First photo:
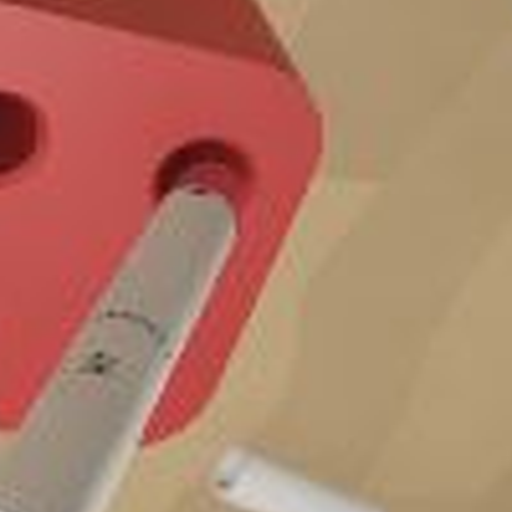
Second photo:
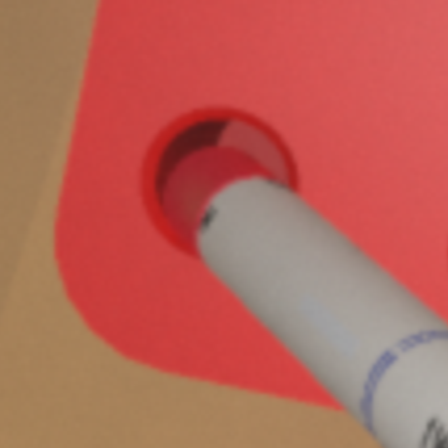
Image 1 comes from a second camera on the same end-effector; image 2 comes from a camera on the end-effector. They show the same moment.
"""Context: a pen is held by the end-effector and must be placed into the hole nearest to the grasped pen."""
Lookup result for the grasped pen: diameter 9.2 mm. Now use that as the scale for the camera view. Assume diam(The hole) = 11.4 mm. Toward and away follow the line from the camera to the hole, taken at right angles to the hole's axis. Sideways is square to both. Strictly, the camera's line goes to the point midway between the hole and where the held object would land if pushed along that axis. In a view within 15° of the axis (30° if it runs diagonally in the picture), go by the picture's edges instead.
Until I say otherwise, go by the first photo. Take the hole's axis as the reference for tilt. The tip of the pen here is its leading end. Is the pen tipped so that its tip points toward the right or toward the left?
Its tip points toward the right.
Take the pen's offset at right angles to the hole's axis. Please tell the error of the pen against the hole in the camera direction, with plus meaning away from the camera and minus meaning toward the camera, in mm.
-0.6 mm
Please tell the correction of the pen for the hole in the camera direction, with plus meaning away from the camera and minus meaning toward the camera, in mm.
+0.6 mm
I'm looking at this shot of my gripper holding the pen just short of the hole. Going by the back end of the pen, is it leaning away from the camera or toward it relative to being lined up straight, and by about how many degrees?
Toward the camera, 22.5°
